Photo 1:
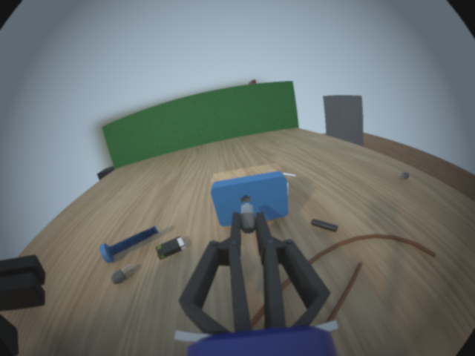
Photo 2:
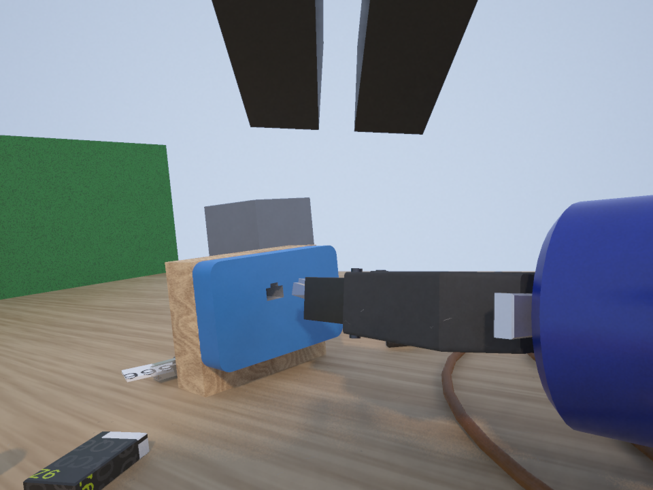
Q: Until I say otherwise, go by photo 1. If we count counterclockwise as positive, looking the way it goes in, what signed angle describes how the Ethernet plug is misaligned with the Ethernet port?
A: -10°
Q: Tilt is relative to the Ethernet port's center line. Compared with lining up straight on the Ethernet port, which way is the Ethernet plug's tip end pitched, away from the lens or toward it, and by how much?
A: Toward the lens, 9°
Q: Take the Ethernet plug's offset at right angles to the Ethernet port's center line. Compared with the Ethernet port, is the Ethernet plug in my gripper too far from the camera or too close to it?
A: It's too close to the camera.
